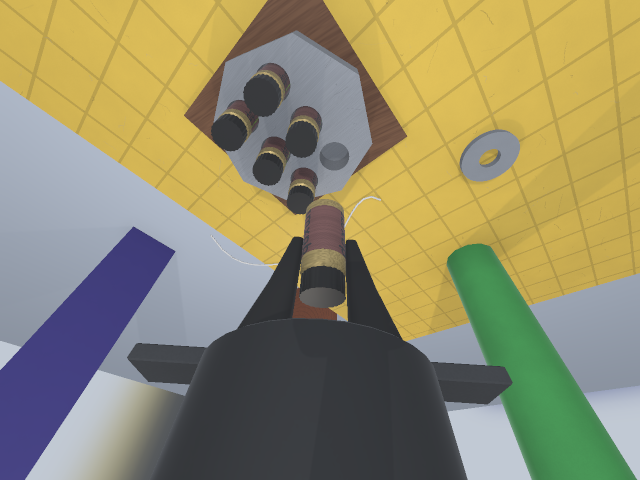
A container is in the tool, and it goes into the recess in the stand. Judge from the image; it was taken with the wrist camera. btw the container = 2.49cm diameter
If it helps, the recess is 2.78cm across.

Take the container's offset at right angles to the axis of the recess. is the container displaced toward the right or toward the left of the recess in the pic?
toward the left
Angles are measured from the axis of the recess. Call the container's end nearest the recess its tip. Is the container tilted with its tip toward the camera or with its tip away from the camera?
It's tilted 8° with its tip toward the camera.
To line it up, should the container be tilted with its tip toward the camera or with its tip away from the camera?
Tilt it 8° with its tip away from the camera.
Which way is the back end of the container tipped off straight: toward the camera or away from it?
The back end is tipped away from the camera.
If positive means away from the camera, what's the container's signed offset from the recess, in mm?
-4.1 mm
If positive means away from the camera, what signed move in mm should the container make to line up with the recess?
+4.1 mm
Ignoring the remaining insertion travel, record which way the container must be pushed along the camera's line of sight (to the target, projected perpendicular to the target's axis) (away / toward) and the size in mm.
Away, 4.1 mm
